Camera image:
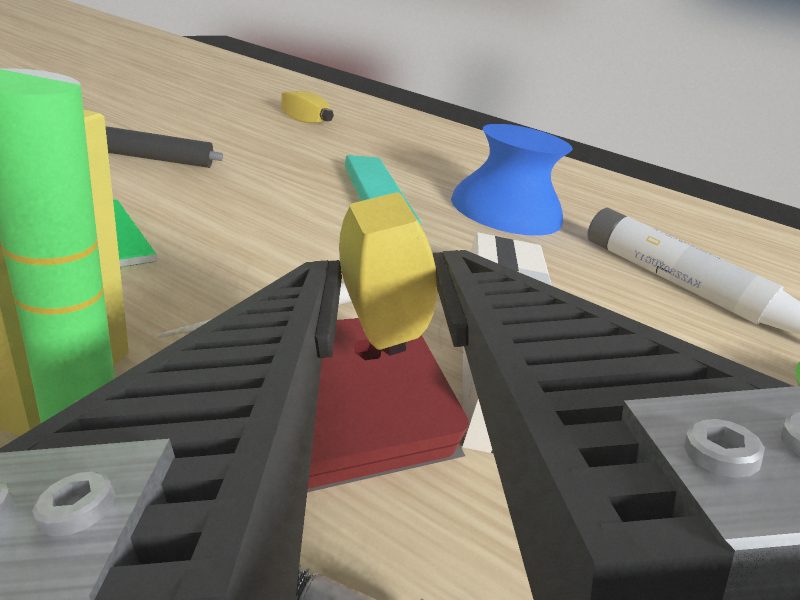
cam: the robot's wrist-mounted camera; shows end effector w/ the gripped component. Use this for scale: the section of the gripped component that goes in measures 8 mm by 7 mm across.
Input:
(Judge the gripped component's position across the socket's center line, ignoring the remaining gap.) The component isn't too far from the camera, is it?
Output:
No, it isn't.

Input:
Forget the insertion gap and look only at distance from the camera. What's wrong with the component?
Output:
Too close to the camera.

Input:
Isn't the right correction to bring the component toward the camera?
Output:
No

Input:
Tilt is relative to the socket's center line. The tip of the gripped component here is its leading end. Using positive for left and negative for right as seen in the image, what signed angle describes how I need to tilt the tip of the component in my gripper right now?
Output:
14.1°

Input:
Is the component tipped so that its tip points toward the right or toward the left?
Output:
Its tip points toward the right.

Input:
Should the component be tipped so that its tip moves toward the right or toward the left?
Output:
Its tip should move toward the left.

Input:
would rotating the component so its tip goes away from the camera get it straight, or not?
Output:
no

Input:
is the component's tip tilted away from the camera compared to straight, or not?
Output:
yes

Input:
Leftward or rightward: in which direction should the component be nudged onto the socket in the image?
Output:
Leftward

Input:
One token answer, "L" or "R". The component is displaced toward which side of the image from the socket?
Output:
R

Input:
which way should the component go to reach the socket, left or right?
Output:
left
